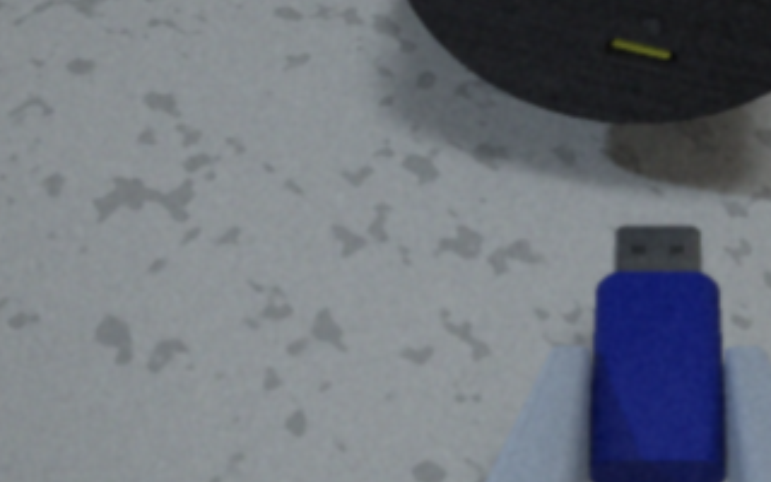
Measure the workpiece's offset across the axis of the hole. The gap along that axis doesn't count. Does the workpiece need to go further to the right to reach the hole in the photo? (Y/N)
N

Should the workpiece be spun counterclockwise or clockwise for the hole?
Clockwise
